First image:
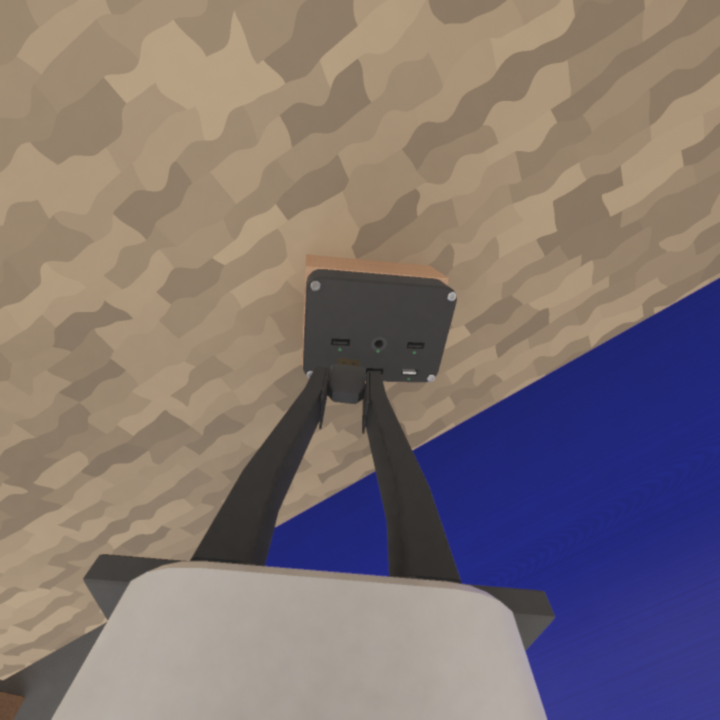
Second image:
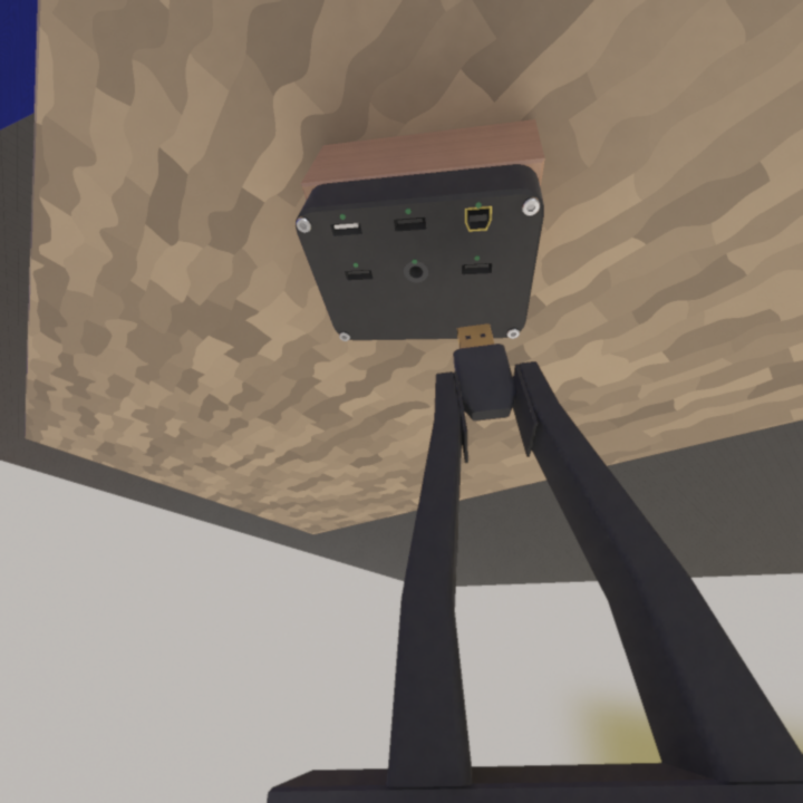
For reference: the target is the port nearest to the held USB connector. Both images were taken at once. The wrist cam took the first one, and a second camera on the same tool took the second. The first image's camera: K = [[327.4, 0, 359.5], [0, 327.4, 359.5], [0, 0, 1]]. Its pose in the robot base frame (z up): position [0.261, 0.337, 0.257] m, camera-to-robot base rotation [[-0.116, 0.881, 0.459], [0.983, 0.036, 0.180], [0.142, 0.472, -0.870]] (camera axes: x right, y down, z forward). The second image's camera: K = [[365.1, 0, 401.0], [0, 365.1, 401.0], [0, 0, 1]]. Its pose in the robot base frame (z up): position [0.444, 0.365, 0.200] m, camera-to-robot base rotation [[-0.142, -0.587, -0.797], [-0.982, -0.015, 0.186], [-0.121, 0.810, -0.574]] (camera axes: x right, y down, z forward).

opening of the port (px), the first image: (340, 342)
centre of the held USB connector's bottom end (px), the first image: (348, 362)
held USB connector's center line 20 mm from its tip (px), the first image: (347, 379)
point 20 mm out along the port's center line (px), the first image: (343, 356)
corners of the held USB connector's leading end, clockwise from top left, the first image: (338, 357), (359, 360), (358, 367), (337, 364)
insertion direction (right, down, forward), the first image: [-0.14, -0.47, 0.87]
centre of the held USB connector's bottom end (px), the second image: (473, 329)
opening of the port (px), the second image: (476, 269)
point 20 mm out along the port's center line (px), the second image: (476, 299)
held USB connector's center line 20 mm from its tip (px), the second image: (481, 371)
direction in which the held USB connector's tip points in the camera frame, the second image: [-0.04, -0.83, 0.56]
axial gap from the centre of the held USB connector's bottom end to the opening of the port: 33.3 mm
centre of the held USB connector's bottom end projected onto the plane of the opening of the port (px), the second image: (473, 275)
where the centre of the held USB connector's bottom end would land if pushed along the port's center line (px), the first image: (343, 338)
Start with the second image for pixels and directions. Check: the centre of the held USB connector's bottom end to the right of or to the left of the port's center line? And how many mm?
1.3 mm left
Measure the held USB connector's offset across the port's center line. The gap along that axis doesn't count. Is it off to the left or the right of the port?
left
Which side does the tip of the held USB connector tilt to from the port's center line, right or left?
left
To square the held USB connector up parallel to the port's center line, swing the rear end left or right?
left
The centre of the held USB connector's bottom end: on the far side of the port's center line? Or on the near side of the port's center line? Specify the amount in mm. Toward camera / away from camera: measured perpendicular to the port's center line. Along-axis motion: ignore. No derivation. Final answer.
3.0 mm to the far side
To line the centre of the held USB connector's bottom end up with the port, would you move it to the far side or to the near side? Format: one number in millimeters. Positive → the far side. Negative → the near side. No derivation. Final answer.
-3.0
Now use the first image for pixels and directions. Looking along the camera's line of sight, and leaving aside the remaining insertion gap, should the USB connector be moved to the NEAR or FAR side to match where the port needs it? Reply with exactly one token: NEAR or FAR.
FAR
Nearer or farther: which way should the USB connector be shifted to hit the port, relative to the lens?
Farther
